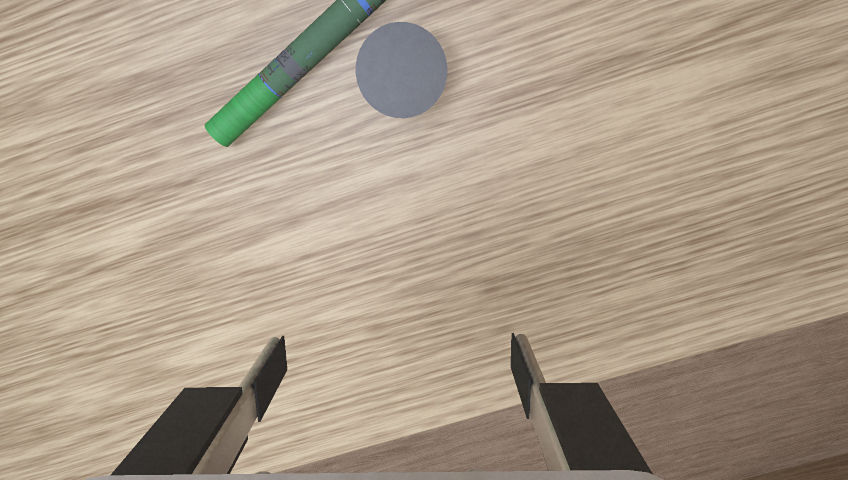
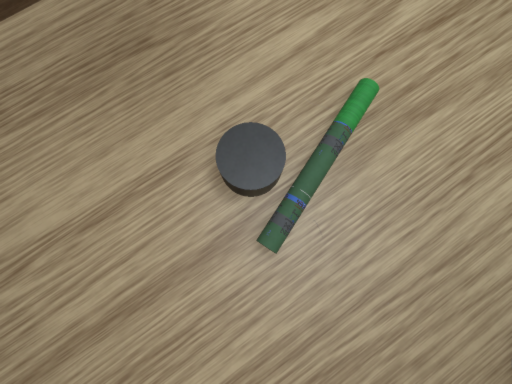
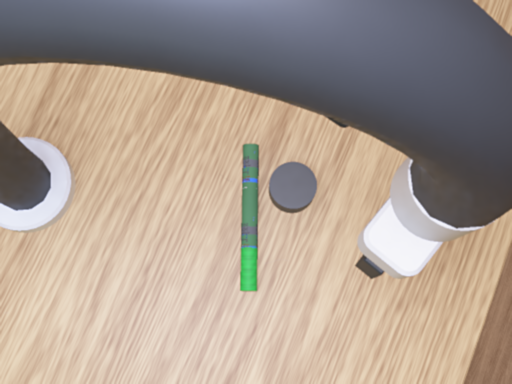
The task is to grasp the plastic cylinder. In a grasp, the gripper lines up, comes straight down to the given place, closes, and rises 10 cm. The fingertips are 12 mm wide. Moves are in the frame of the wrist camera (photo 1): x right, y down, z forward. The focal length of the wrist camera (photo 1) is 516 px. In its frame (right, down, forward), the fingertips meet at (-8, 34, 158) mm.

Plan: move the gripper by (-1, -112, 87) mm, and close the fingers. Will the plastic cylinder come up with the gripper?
No

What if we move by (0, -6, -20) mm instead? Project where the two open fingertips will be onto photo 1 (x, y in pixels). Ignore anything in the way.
(265, 345) and (523, 342)

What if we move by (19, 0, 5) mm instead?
(349, 349) and (567, 346)

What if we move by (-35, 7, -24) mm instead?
(127, 398) and (391, 395)
